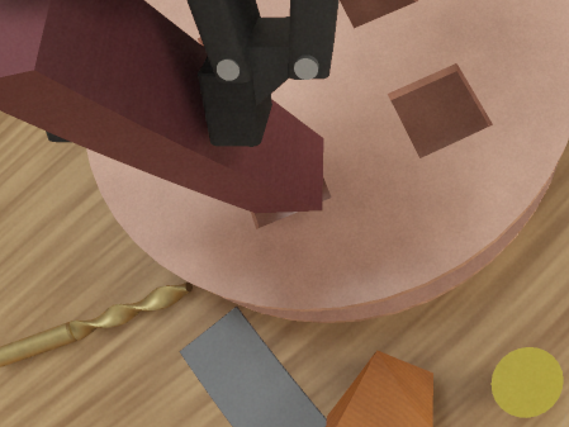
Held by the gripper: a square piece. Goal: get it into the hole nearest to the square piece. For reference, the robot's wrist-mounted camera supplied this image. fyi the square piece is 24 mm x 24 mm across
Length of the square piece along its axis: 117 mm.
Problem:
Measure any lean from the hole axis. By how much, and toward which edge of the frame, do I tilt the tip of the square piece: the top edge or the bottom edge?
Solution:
7° toward the bottom edge
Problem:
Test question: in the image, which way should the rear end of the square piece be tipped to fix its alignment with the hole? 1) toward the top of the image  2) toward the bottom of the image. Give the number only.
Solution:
1
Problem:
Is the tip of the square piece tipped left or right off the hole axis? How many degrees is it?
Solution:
Right, 10 deg
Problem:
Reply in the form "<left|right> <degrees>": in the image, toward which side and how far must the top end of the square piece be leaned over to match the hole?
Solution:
right 10
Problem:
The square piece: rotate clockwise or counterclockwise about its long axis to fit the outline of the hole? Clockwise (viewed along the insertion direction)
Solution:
Counterclockwise
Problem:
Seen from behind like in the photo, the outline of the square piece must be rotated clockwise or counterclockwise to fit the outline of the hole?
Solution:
counterclockwise
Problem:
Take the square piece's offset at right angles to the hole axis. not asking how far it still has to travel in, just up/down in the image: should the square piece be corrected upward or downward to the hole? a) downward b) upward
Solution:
b
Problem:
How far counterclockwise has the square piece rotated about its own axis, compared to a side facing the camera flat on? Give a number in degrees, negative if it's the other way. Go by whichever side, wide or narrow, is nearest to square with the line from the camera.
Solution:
28
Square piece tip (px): [289, 176]
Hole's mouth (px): [280, 178]
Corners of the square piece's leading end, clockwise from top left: [258, 144], [323, 138], [322, 210], [255, 213]
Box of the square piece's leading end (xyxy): [255, 138, 323, 213]
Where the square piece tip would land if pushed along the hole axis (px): [293, 181]
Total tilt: 12 deg
